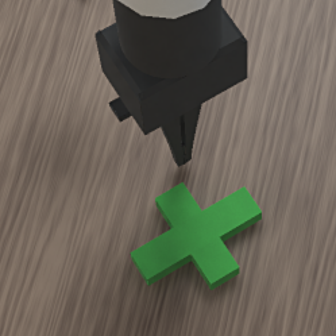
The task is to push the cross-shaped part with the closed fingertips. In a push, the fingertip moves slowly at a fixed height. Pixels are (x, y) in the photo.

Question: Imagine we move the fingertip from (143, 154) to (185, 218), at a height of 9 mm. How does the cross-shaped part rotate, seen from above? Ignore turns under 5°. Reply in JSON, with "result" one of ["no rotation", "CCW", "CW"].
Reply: {"result": "no rotation"}
